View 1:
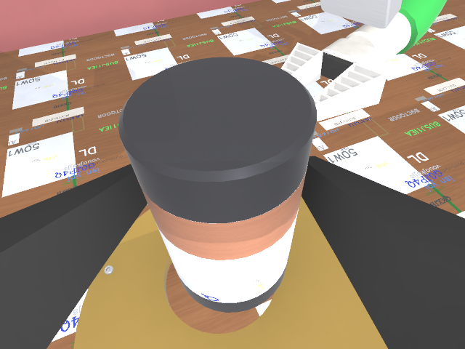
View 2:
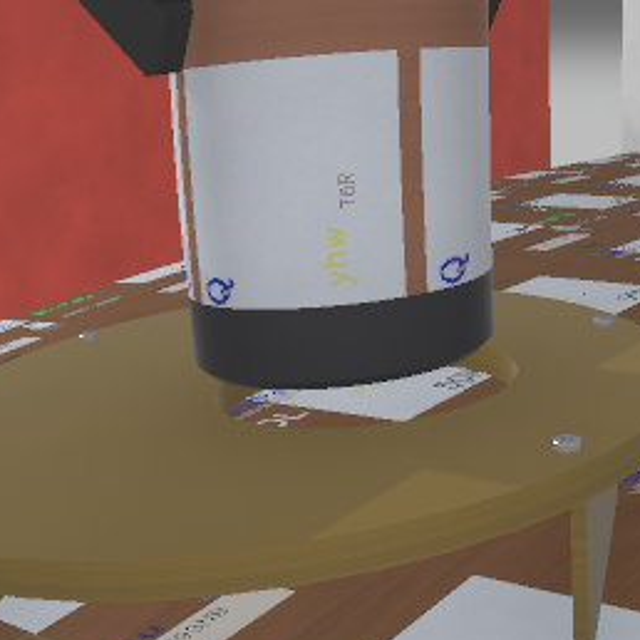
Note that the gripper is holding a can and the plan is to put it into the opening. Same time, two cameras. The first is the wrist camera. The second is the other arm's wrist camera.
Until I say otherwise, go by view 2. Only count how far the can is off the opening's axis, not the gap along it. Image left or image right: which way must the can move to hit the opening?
Image right
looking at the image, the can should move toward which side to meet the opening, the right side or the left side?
the right side
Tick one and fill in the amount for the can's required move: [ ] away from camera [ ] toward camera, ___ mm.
Away from camera, 7.9 mm
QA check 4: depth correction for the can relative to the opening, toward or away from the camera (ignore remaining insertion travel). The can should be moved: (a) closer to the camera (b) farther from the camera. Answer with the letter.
b
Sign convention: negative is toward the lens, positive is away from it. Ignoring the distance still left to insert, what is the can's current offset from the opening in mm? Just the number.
-7.9
